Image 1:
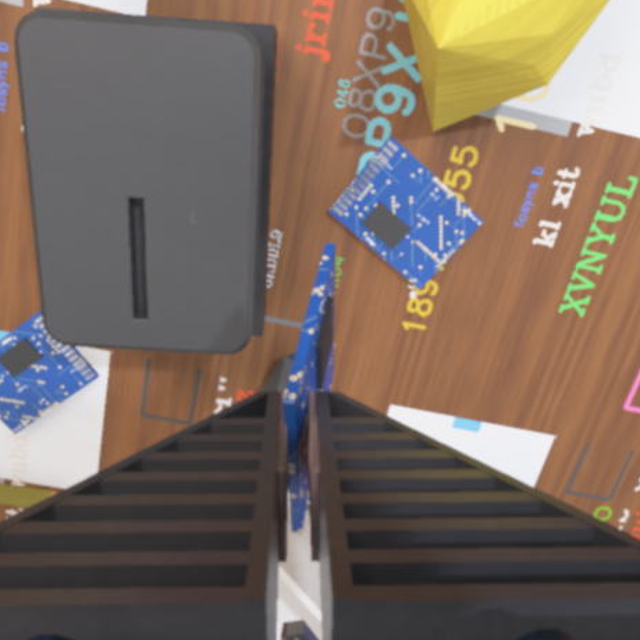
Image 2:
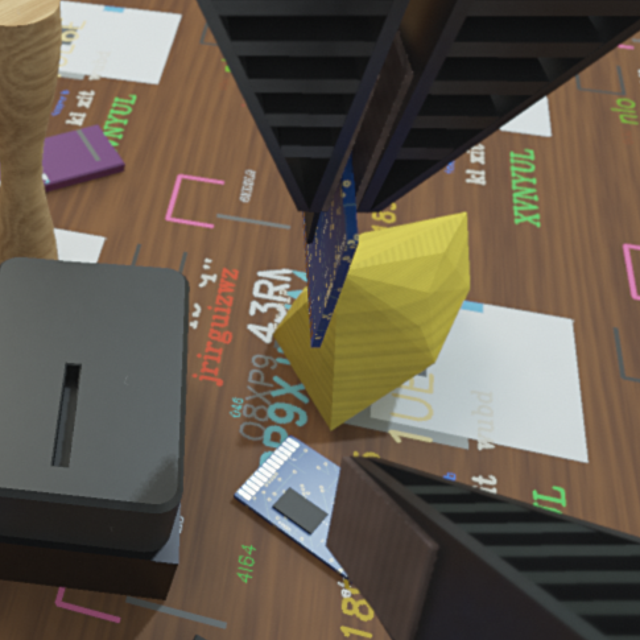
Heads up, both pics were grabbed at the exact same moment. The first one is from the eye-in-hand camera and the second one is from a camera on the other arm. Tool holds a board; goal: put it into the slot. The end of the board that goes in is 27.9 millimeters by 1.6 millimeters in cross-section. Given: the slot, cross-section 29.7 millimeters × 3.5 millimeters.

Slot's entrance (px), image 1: (137, 261)
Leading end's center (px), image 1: (330, 310)
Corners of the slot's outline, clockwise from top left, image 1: (127, 198), (142, 199), (147, 320), (133, 319)
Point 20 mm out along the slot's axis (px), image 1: (117, 284)
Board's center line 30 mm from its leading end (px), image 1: (303, 430)
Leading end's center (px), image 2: (310, 278)
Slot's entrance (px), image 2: (67, 412)
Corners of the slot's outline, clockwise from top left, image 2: (66, 363), (80, 364), (67, 466), (52, 464)
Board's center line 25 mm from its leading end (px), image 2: (331, 205)
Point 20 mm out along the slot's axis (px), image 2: (68, 359)
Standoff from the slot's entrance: 44 mm
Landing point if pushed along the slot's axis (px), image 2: (256, 414)
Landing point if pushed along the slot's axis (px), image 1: (321, 253)

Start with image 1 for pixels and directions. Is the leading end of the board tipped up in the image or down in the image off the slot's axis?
Up

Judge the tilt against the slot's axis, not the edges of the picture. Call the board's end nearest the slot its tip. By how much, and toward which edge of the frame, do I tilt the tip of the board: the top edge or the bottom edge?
18.1° toward the bottom edge

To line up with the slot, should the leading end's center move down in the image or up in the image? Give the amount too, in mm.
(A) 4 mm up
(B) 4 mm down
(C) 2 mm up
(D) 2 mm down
D

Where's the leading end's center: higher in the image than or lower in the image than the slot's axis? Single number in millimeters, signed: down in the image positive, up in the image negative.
-2

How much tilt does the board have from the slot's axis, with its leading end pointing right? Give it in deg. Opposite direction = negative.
10.1

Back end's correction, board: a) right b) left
a

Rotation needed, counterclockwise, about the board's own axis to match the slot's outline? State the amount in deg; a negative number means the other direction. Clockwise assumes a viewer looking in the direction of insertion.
-3.7

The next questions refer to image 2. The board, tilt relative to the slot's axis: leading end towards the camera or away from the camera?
Away
